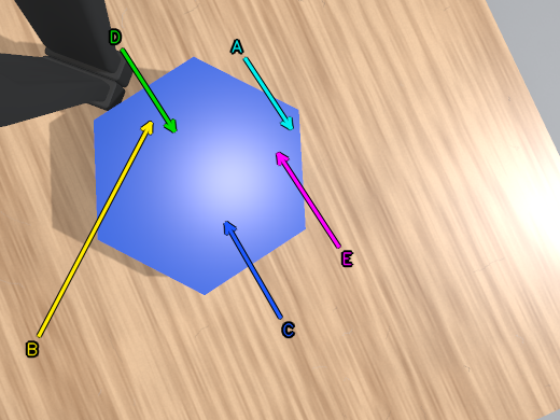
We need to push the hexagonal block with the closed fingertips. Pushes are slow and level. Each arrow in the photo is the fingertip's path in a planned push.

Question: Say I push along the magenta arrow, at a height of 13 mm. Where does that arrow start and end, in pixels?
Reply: From (338, 246) to (278, 154)

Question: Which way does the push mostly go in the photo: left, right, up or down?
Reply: up

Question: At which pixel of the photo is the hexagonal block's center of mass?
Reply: (202, 174)

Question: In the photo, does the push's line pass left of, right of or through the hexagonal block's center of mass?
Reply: Right of it

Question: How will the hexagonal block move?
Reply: It slides, and turns counterclockwise by about 25° (seen from above).
